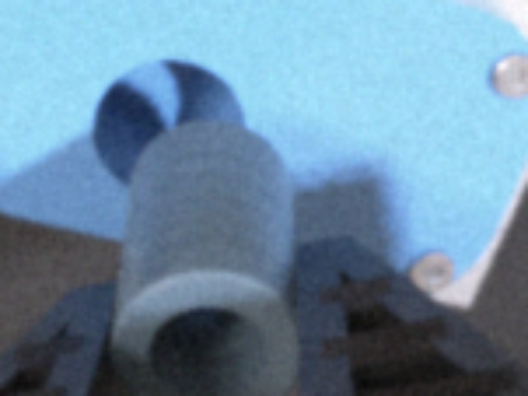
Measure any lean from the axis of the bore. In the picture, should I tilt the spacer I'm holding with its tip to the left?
Yes

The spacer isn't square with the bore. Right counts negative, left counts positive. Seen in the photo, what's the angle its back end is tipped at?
3°

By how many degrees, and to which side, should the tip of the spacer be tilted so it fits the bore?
3° to the left

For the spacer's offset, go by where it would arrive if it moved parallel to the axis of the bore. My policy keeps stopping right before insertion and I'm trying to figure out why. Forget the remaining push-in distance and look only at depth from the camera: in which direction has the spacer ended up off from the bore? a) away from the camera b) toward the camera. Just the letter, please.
a

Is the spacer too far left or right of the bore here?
right

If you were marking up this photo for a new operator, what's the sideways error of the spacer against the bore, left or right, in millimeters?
Right, 3.7 mm

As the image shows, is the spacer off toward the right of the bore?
Yes
